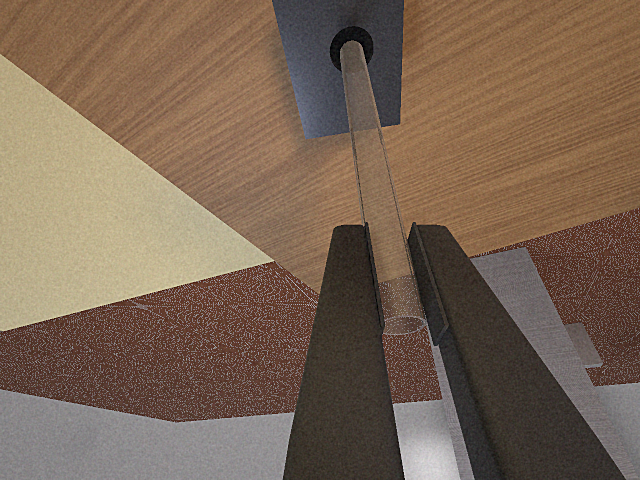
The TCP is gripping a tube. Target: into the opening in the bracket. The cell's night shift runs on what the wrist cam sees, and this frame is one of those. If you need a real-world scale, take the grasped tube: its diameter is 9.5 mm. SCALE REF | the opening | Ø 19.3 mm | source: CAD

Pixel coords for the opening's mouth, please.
[351, 51]
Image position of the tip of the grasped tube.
[351, 53]
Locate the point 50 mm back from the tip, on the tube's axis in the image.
[364, 124]
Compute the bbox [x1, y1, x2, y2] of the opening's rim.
[329, 26, 373, 73]
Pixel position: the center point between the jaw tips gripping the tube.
[387, 233]
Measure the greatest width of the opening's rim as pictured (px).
48 px
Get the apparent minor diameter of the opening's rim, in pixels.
43 px
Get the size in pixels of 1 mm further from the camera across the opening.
2.4
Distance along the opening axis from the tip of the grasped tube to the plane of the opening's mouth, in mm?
12.3 mm
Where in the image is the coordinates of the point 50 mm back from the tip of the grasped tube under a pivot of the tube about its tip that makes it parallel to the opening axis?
[362, 124]
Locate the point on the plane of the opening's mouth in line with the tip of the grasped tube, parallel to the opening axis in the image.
[349, 40]
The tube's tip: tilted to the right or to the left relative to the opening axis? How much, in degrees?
Left, 1°
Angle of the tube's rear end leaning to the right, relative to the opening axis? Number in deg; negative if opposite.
1
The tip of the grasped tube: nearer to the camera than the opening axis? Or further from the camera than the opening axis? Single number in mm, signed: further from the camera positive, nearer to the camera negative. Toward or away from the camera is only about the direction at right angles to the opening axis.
-4.3
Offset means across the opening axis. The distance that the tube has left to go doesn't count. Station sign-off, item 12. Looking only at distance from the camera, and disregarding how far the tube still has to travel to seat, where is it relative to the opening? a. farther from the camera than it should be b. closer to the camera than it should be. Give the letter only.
b
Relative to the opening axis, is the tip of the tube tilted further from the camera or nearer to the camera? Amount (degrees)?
0°
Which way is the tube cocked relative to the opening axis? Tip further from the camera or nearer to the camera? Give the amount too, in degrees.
0°
